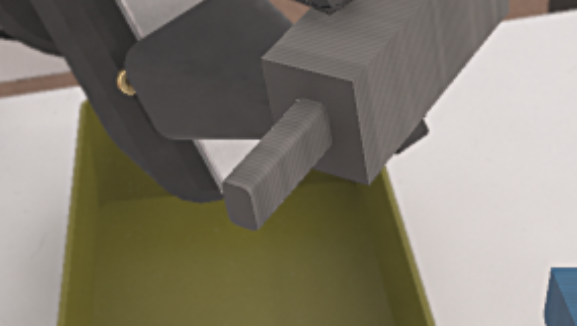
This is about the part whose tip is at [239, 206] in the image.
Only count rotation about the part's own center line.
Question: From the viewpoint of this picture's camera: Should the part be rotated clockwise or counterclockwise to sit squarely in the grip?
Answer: counterclockwise
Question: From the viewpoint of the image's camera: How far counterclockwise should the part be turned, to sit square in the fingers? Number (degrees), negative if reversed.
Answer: 19
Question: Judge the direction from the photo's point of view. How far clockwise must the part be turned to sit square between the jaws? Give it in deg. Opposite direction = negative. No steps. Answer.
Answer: -19
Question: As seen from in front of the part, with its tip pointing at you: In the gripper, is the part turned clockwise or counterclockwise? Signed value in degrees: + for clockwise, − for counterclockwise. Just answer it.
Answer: 19
